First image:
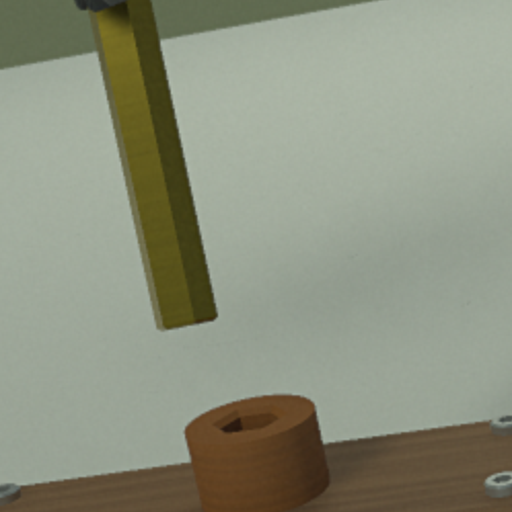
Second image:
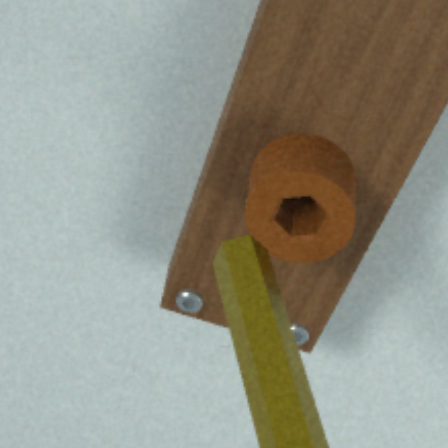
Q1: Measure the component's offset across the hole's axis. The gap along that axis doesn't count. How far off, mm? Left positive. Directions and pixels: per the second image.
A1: 9.9 mm

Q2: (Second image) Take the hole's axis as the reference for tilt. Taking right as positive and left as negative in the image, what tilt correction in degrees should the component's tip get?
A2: 16°

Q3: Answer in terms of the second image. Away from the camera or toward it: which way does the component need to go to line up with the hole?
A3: away

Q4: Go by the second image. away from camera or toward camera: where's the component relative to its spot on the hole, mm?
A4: toward camera, 5.9 mm

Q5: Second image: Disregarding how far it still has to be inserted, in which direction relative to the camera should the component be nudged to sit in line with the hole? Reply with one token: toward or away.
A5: away
